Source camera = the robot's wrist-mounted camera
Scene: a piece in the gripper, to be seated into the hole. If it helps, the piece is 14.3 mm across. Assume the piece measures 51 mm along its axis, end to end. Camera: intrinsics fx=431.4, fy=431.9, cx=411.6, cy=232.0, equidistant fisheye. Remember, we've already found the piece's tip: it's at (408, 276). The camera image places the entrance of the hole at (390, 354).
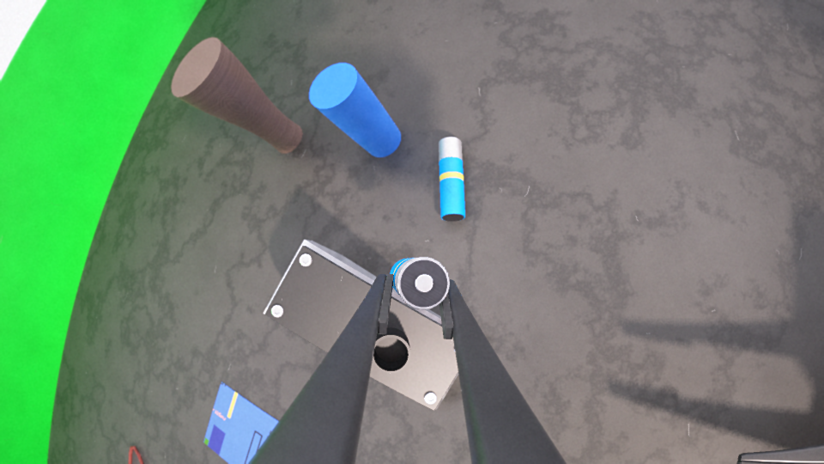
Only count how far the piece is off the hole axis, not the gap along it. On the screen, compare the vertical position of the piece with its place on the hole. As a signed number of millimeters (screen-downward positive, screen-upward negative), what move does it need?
+37.8 mm
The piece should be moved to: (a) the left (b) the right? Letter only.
a
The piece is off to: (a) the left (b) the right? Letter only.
b
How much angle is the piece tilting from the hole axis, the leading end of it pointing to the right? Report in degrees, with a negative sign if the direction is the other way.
-3
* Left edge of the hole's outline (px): (373, 354)
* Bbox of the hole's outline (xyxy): [373, 337, 408, 371]
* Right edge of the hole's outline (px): (408, 354)
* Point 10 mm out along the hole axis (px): (390, 359)
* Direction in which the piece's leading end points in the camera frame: [-0.10, 0.07, 0.99]
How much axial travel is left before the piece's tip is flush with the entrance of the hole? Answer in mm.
Hard to tell when looking along the axis: roughly 13 to 35 mm. A look from the side would help.
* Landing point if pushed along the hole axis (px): (405, 273)
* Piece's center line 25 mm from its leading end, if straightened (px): (411, 280)
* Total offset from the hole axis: 38.4 mm
